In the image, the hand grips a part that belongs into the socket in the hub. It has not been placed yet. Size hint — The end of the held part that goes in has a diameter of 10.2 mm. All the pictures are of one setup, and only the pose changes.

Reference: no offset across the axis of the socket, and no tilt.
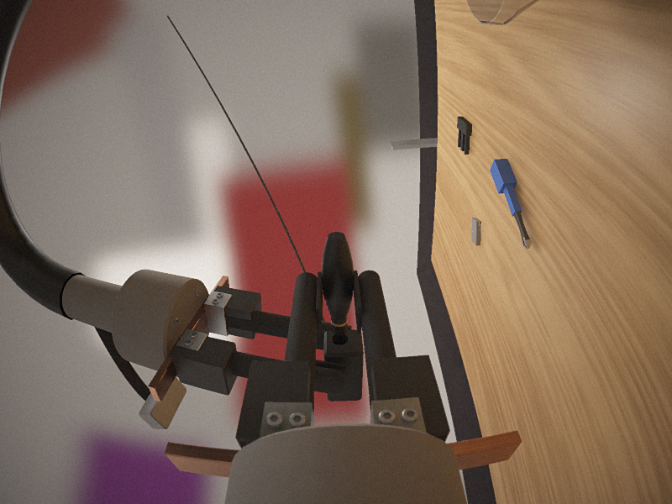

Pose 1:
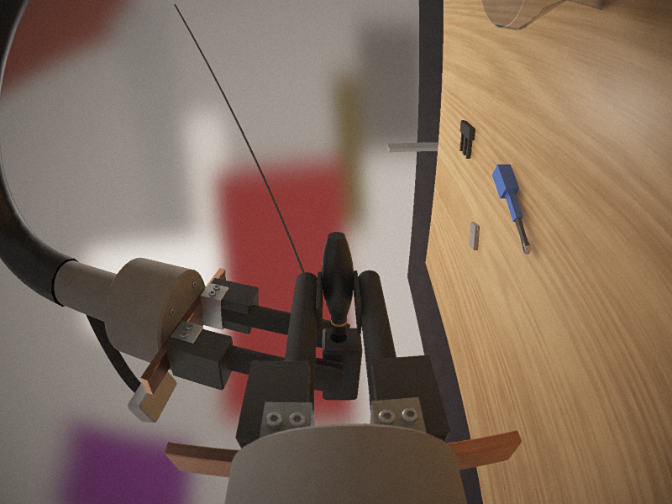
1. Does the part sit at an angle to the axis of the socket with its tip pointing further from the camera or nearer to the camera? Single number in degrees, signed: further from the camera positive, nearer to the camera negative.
0
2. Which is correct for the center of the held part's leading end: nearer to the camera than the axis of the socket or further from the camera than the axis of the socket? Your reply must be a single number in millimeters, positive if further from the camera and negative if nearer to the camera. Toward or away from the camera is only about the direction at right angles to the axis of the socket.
1.7
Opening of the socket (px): [338, 336]

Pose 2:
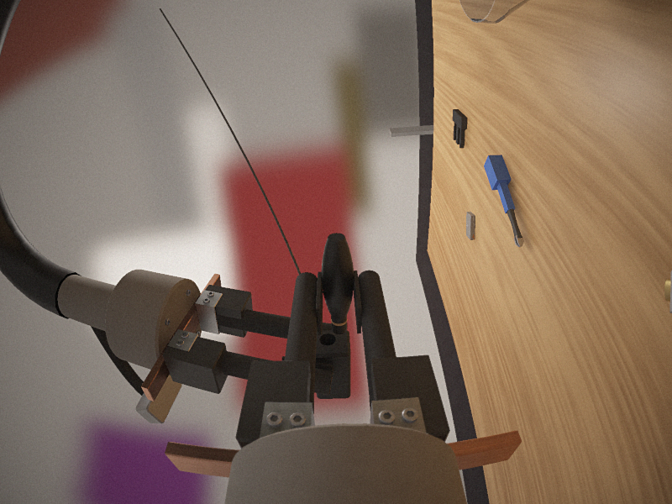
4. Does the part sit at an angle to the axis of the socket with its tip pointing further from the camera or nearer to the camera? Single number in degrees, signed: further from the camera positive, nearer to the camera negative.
0
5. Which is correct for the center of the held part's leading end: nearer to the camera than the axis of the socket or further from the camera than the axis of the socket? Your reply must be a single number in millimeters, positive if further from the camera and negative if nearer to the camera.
-0.4
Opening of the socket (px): [327, 339]

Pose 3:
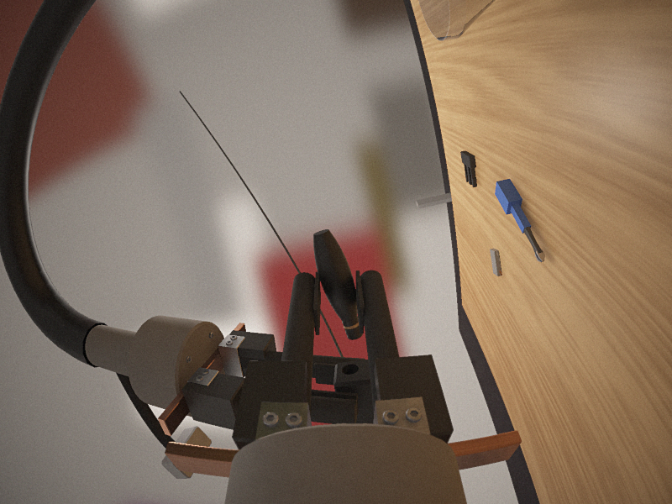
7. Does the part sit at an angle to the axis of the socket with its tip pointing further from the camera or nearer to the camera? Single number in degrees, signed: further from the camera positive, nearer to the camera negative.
-2
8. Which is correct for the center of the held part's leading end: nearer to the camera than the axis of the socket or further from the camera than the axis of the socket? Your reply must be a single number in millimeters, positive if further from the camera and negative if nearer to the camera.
4.0
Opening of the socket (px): [350, 369]

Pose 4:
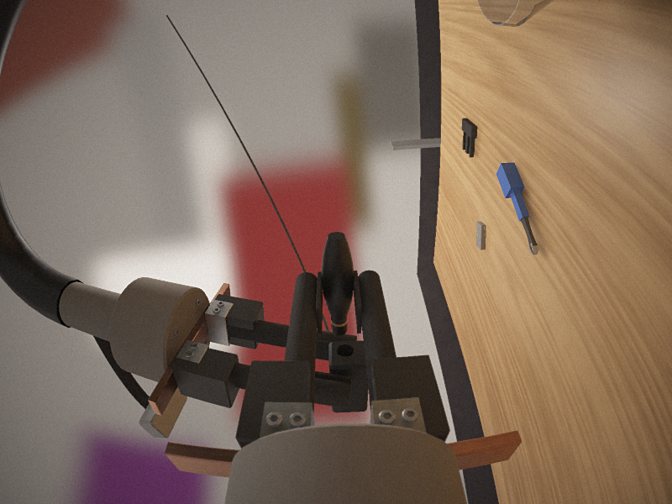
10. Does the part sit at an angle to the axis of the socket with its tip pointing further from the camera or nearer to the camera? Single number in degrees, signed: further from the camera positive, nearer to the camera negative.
0
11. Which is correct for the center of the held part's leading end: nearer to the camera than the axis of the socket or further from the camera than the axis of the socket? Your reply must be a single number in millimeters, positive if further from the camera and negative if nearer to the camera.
9.6
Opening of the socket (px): [345, 350]

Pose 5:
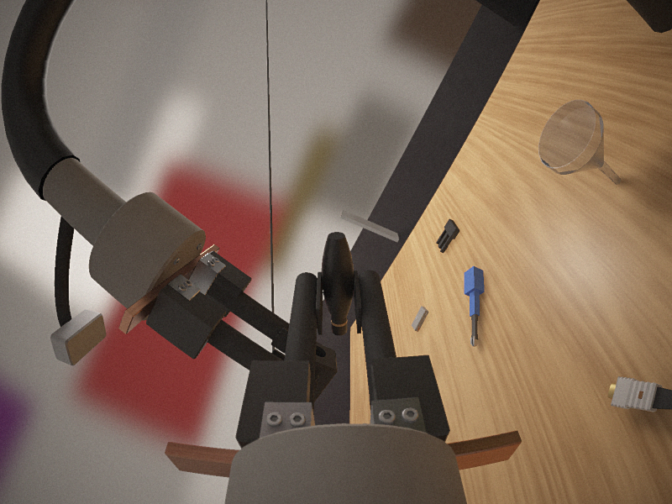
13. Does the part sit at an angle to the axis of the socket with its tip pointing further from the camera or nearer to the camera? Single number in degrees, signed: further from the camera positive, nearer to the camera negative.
21
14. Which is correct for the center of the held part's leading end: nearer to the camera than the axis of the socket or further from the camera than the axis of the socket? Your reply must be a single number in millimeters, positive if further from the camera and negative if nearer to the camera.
-2.2
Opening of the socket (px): [318, 351]
